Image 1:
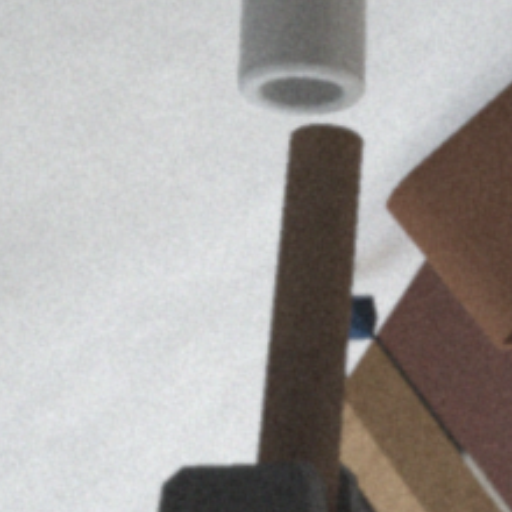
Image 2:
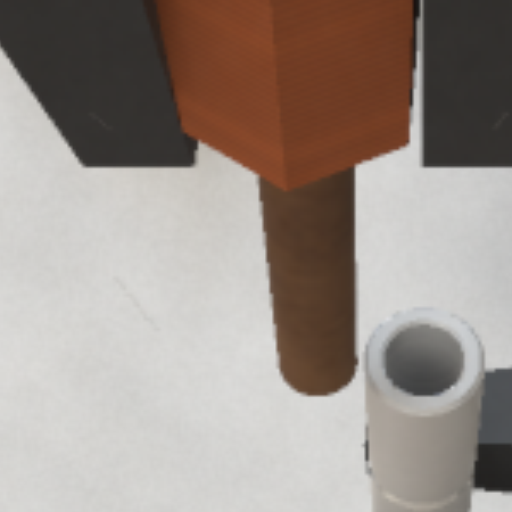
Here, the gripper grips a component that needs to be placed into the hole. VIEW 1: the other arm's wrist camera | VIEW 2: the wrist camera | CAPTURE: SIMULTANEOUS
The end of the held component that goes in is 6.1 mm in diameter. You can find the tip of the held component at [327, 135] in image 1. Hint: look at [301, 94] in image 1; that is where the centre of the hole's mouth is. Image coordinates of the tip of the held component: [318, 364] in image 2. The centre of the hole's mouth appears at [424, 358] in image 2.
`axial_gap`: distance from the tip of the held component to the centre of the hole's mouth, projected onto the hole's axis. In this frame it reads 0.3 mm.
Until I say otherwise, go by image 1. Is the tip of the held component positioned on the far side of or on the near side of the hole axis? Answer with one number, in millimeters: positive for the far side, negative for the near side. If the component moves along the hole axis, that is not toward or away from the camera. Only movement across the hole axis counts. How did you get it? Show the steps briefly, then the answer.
Image 1: tip at [327, 135], hole at [301, 94]
Image 2: tip at [318, 364], hole at [424, 358]
Let g be the gap along the axis, d the offset away from image 1's camera, and s the offset to the right in image 1
s ≈ 2.1 mm
In image 1 it looks 3.3 mm out along the axis: 0.93 g + 0.37 d - 0.01 s = 3.3
In image 2 it looks -8.2 mm across the axis (right is positive): -0.99 d - 0.14 s = -8.2
Solving: g = 0.4 mm, d = 8.0 mm
=> +8.0

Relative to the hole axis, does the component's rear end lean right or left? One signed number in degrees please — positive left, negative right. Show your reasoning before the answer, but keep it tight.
Tip at [327, 135]
20 mm back along its center line: [305, 383]
If it were straight, that would be at [322, 384]
The difference has a component of 17.9 px left
At about 13.27 px/mm, that's 17.9 / 13.27 = 1.3 mm
Its rear end leans asin(1.3 / 20) = 4° that way, so its tip points right
=> +4

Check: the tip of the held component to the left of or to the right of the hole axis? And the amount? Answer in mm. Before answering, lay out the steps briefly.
Tip at [327, 135], hole at [301, 94]
Gap along the axis ≈ 0.3 mm
Pushed straight in, it lands at [327, 131]
Its miss has a component of 26.5 px right
Scale that way ≈ 12.76 px/mm
Offset = 26.5 / 12.76 = 2.1 mm
=> 2.1 mm right

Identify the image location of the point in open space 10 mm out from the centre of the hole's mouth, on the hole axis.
[298, 225]

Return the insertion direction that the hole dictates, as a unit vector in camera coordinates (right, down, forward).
[0.00, -0.94, 0.33]

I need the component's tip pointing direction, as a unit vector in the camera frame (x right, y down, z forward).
[0.06, -0.94, 0.34]

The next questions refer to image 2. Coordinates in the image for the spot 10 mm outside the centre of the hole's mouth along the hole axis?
[425, 289]

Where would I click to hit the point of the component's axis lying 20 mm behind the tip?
[307, 197]

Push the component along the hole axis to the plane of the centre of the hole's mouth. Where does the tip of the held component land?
[318, 366]

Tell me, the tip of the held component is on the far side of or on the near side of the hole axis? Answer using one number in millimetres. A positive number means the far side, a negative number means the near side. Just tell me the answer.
-0.3

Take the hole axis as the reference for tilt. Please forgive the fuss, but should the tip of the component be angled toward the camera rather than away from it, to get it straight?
No
